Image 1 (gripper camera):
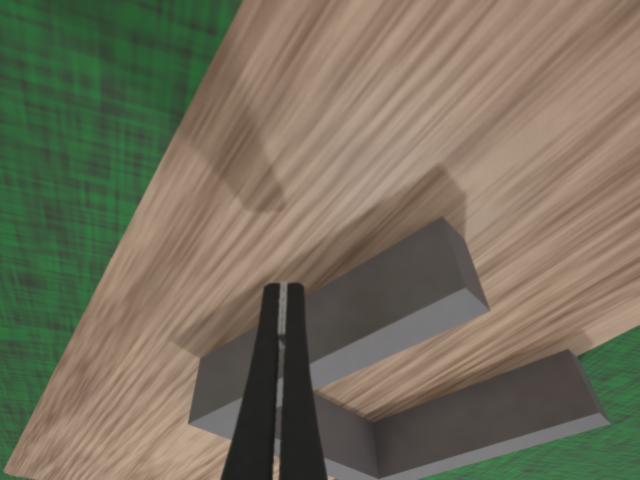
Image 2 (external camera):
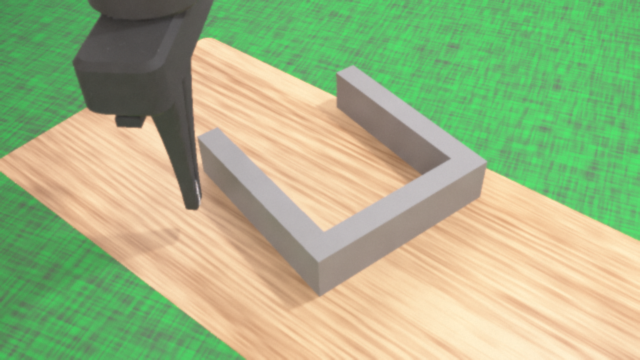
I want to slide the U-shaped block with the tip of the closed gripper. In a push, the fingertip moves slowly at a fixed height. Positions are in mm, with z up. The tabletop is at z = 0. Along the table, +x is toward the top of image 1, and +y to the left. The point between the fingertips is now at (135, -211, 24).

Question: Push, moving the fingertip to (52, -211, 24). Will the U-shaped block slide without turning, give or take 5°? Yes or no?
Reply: No
